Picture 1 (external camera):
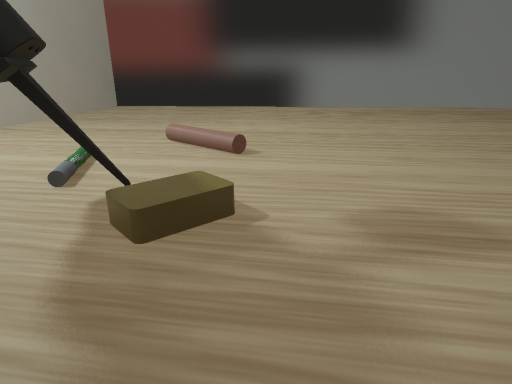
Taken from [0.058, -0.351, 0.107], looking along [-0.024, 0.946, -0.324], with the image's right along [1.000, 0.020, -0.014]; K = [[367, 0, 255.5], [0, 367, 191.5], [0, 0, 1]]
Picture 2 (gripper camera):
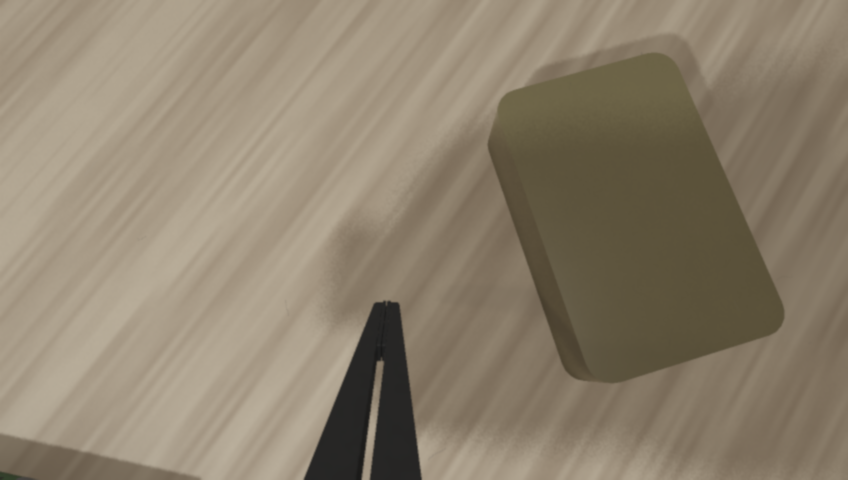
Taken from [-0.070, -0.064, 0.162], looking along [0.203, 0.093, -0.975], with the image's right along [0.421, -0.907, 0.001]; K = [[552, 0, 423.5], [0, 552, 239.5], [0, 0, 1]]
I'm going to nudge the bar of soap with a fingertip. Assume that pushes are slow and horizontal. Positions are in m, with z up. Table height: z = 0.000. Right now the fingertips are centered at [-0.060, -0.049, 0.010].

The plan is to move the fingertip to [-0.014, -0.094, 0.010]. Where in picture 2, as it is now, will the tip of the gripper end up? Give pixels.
[599, 226]

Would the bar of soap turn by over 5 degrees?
No

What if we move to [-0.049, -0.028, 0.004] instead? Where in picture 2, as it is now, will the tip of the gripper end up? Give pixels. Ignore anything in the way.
[342, 244]
